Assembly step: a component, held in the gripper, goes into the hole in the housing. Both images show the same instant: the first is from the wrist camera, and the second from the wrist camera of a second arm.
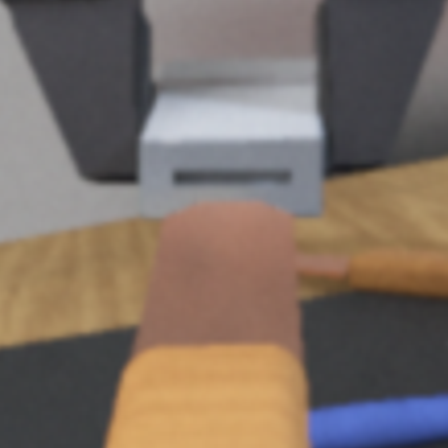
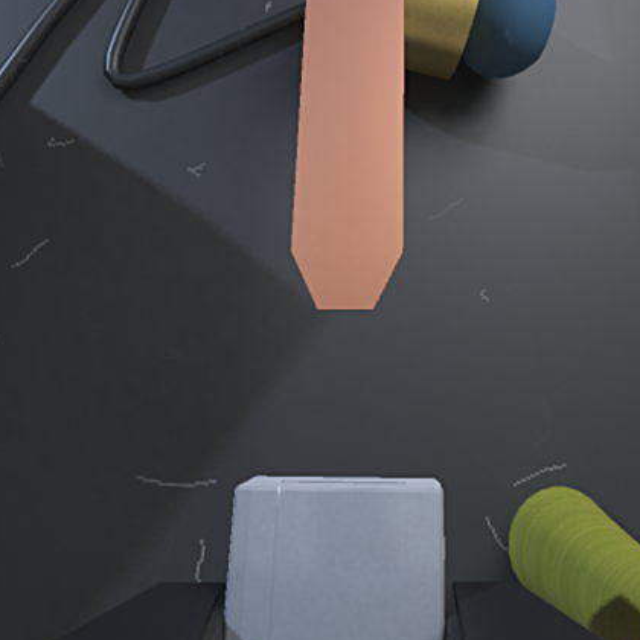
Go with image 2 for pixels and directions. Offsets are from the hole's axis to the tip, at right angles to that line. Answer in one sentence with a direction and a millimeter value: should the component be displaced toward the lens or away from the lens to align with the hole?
It should be displaced 1.7 mm away from the lens.
